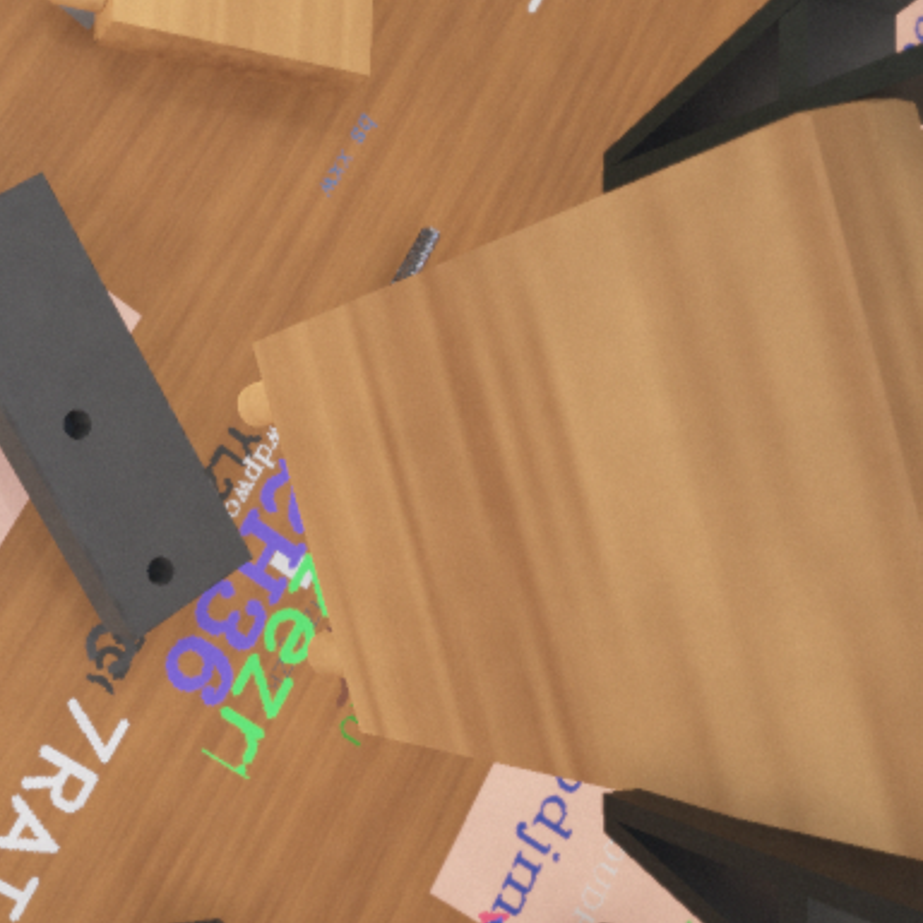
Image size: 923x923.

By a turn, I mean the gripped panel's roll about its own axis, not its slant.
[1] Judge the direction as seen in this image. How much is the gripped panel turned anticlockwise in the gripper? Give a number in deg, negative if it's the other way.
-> 15.1
